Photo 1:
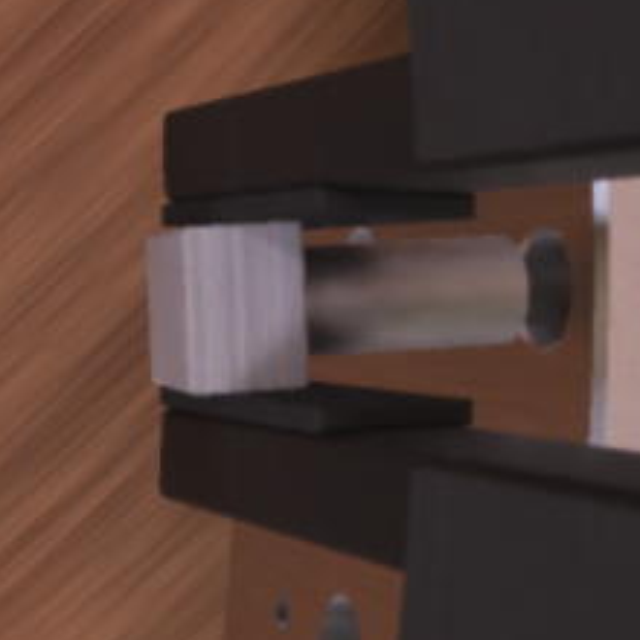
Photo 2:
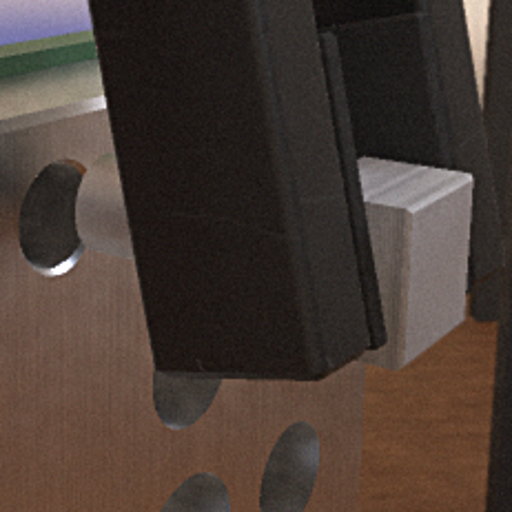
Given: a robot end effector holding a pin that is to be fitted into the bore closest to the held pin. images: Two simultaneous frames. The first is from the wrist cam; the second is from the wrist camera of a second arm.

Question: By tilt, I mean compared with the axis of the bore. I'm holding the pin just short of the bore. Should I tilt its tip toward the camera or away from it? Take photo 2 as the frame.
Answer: Away from the camera.
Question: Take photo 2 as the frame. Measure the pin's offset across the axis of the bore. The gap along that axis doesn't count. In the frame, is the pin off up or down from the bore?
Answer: up
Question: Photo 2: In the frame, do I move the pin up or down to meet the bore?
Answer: down
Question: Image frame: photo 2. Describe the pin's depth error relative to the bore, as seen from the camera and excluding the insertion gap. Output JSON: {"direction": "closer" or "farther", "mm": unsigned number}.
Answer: {"direction": "closer", "mm": 1.2}
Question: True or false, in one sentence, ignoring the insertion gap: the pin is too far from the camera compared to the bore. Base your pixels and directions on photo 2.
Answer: False, it is not too far from the camera.
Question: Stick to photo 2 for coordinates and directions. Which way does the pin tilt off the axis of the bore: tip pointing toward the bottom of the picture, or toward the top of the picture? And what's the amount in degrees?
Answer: Down, 1°
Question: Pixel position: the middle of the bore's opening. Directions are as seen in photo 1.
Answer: [541, 289]
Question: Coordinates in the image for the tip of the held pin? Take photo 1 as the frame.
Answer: [503, 289]
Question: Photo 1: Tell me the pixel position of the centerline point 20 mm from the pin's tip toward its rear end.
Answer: [354, 298]
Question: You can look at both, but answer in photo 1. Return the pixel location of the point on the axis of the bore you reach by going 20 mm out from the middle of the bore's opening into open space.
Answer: [399, 288]
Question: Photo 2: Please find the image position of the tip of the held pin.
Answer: [105, 202]
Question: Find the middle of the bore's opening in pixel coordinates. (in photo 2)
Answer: [59, 217]
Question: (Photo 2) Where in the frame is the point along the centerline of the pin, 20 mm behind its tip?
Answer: [250, 231]
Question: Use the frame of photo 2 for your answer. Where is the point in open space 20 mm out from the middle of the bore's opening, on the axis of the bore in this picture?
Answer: [191, 248]
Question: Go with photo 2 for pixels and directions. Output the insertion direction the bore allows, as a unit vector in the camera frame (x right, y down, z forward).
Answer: [-0.80, -0.14, 0.58]
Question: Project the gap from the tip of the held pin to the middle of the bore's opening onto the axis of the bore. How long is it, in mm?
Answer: 7.4 mm
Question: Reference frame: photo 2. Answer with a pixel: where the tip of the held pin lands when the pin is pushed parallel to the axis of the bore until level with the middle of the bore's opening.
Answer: [59, 191]
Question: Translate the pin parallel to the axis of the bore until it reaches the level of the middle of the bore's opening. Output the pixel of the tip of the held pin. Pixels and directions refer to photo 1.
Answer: [554, 289]
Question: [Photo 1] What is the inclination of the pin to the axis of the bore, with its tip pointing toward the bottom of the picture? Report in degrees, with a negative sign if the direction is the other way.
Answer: -3
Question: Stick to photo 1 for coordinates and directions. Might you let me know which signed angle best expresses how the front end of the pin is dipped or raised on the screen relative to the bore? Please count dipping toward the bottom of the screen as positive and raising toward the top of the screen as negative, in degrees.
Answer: -3°
